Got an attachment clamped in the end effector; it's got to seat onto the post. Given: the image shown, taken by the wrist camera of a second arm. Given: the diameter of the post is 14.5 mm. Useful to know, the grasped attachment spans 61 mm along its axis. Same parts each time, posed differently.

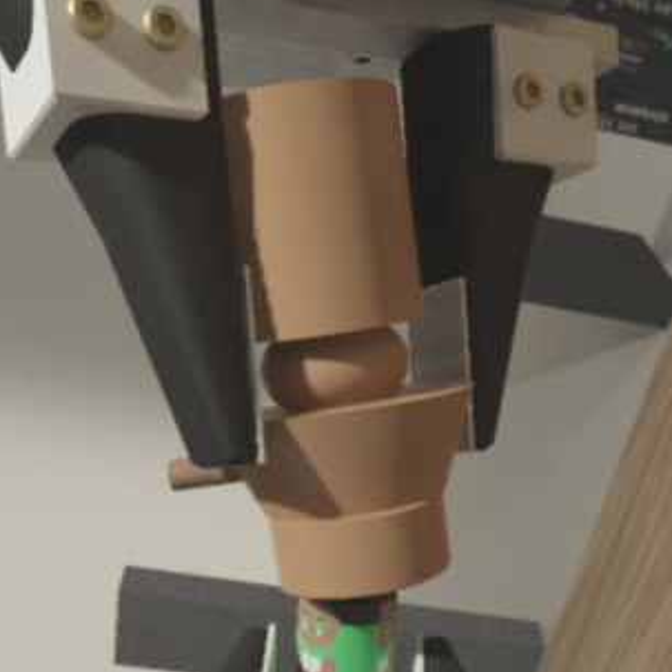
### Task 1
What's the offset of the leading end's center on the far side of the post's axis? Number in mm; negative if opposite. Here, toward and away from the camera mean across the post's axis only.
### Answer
-4.4

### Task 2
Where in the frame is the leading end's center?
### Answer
(365, 572)

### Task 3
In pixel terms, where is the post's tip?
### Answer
(349, 586)

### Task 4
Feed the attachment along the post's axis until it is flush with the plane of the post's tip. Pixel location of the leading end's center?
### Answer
(364, 597)

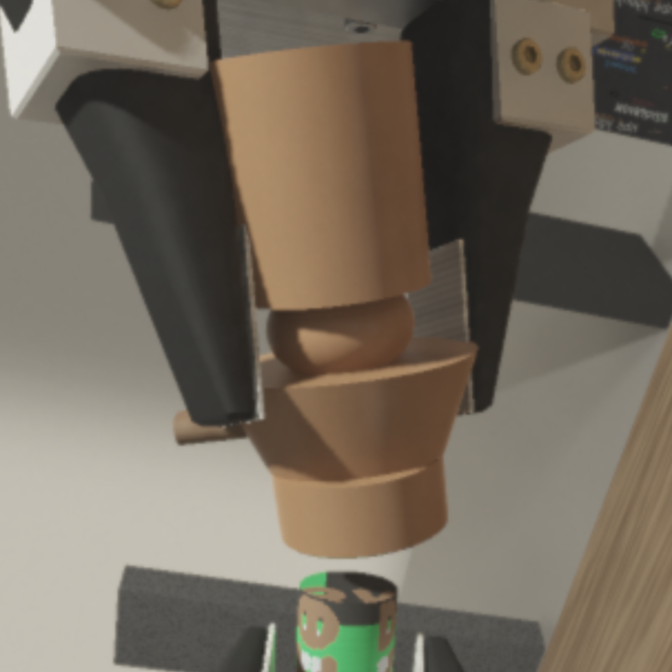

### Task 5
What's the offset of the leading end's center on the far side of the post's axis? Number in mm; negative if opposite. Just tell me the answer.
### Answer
+2.1

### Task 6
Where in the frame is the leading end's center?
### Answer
(364, 525)

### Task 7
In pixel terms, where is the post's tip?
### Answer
(349, 586)

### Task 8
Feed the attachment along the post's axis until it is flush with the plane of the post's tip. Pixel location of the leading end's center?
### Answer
(361, 582)

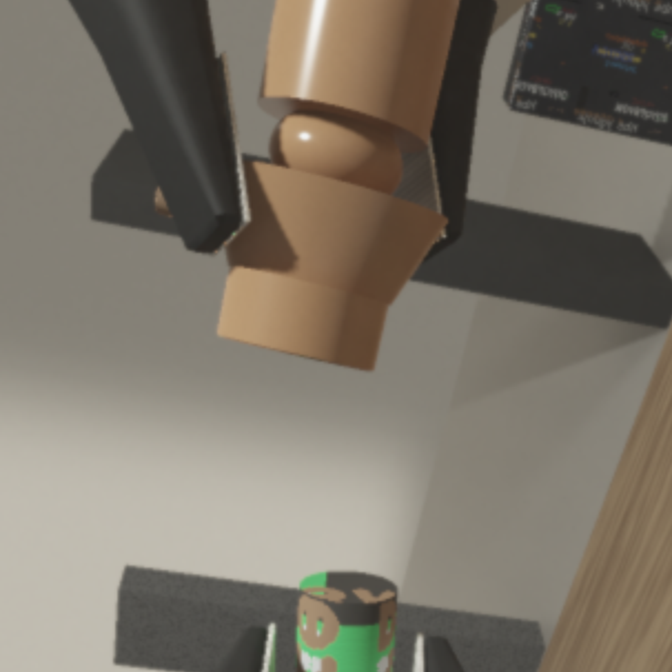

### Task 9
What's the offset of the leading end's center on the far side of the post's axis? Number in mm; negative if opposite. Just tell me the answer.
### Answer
+19.5

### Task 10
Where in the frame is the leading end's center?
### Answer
(296, 353)

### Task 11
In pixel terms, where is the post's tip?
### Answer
(349, 586)

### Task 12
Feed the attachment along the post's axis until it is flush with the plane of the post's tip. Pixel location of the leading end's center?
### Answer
(289, 544)

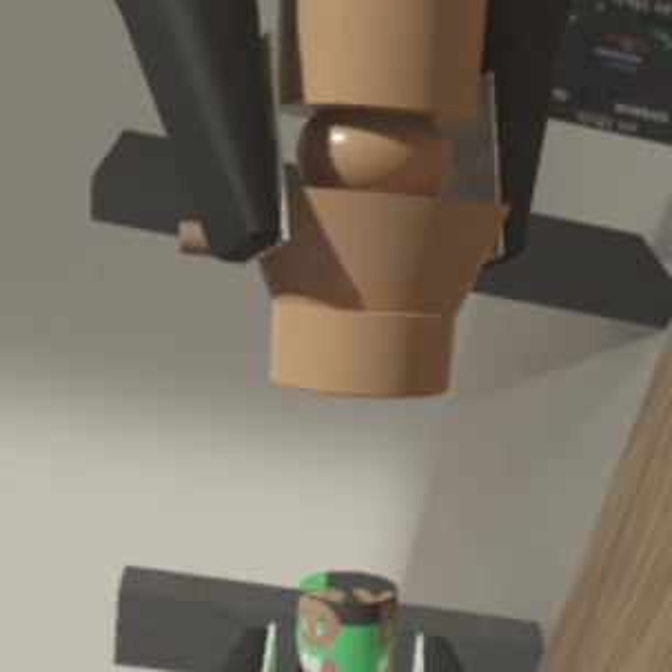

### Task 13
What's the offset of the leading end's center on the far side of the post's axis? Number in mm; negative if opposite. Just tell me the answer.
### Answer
0.0

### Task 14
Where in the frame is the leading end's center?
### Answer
(360, 383)

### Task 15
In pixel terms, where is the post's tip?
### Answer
(349, 586)

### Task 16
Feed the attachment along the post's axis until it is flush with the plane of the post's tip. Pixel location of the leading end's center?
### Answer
(349, 586)

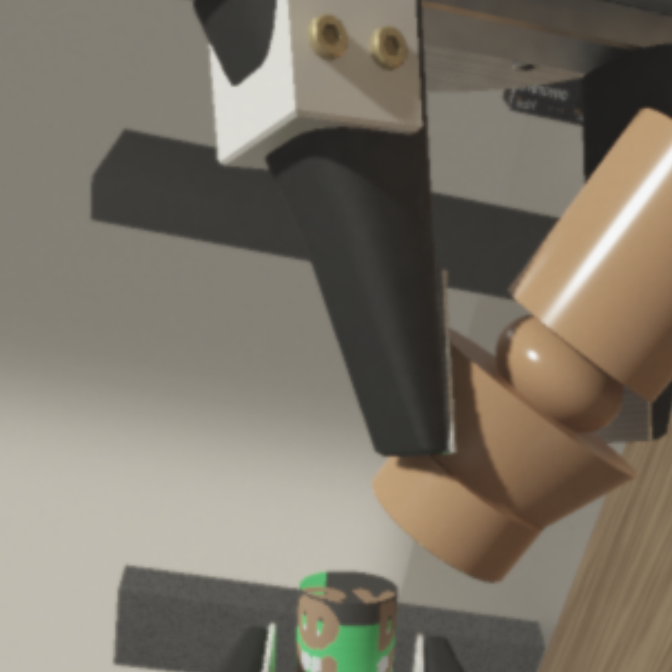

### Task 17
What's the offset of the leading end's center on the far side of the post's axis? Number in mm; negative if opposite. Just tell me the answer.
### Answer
+6.3

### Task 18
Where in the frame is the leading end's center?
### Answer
(437, 529)

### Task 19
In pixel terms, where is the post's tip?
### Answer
(349, 586)

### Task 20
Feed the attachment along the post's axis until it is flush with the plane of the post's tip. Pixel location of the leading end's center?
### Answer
(433, 578)

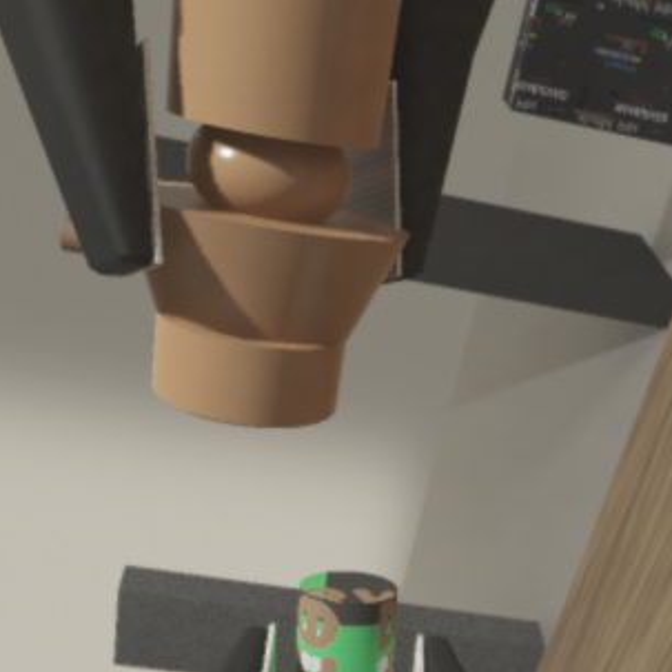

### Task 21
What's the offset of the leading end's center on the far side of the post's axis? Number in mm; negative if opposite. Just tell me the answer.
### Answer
-2.1

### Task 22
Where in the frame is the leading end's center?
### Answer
(245, 396)

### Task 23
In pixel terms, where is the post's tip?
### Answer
(349, 586)

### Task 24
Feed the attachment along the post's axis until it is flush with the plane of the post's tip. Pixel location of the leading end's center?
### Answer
(241, 586)

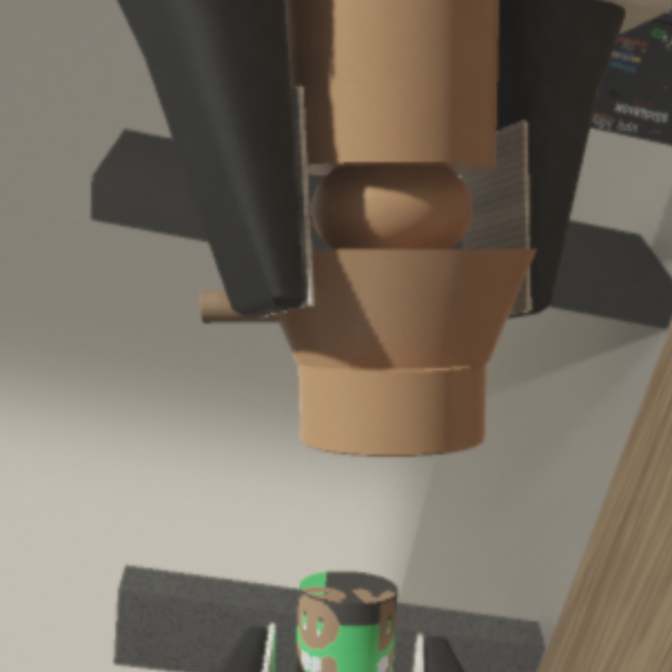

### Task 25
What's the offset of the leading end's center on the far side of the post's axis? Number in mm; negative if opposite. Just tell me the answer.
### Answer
-6.2

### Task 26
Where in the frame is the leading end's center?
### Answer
(392, 440)

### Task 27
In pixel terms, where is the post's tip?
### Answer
(349, 586)

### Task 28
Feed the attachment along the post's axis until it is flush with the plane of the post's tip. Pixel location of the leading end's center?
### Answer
(381, 602)

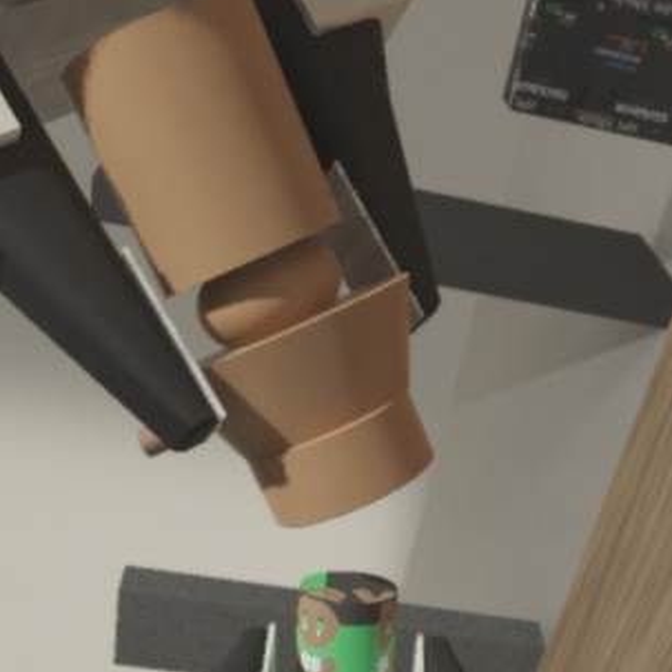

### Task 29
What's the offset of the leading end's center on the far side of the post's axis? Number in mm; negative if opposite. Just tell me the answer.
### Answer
+0.1

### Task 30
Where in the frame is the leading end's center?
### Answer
(355, 488)

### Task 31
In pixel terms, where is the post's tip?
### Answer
(349, 586)

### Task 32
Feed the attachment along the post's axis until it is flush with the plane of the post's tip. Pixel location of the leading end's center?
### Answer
(349, 586)
